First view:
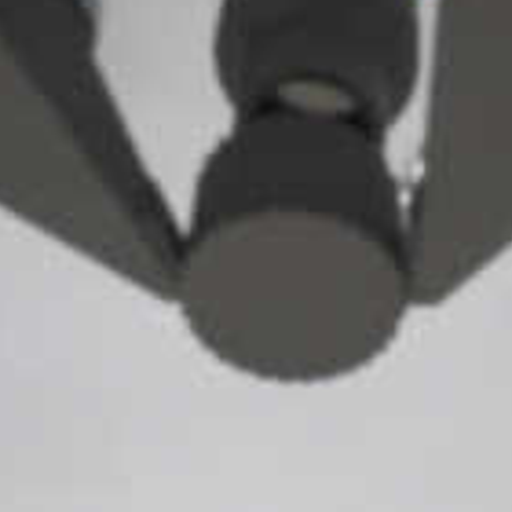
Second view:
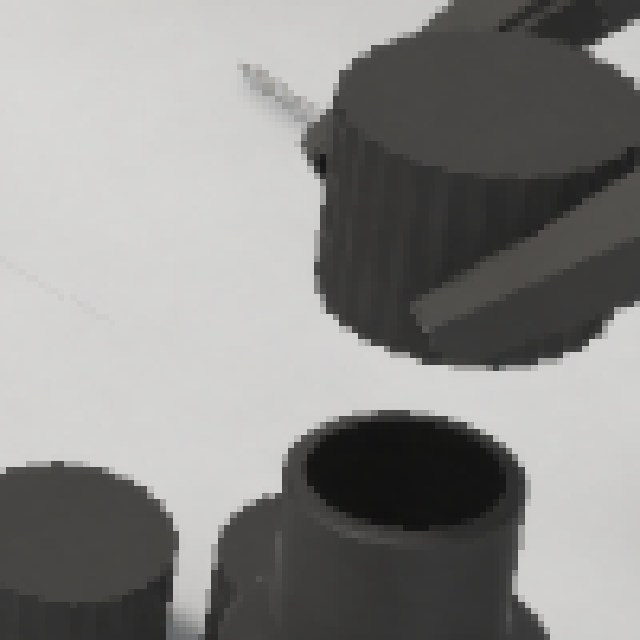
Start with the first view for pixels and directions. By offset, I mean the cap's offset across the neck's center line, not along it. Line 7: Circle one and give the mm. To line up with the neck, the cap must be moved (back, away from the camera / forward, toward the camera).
Back, away from the camera, 4.1 mm
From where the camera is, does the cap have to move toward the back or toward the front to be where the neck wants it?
back
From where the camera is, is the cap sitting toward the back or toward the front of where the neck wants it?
front
